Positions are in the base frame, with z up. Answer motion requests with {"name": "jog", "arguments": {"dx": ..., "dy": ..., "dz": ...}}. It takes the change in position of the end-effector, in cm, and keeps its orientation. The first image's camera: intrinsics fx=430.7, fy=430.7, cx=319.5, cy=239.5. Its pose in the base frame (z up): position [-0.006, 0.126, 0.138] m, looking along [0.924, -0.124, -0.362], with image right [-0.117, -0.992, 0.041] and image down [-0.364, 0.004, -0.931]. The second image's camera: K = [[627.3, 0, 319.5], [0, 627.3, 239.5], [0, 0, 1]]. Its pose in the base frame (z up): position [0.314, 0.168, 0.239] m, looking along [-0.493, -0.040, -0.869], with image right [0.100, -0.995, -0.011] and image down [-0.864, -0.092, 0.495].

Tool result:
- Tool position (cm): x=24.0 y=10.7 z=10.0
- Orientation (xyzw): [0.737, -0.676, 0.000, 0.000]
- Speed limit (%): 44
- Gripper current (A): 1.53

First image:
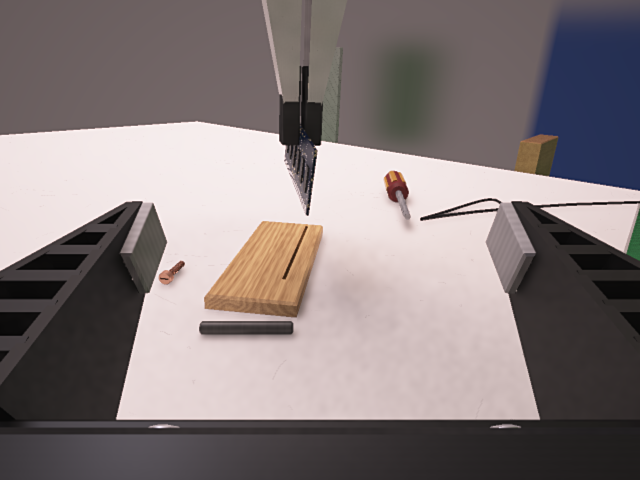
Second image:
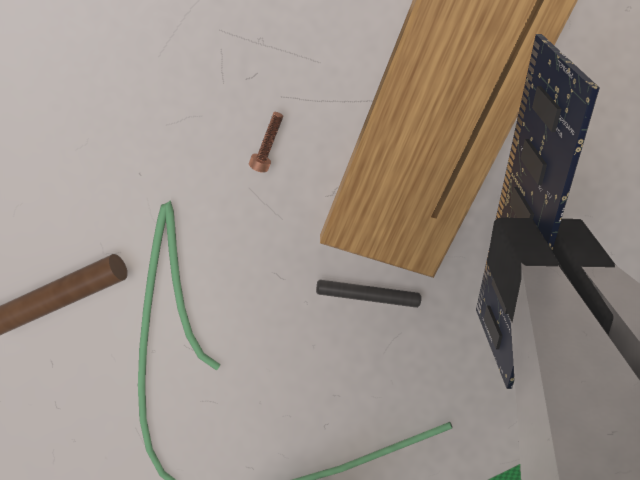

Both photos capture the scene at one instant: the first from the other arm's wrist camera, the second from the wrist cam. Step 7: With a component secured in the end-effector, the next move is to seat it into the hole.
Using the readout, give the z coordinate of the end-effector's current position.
10.0 cm
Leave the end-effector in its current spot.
{"name": "jog", "arguments": {"dx": 0.0, "dy": 0.0, "dz": 0.0}}
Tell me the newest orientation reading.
[0.737, -0.676, 0.000, 0.000]
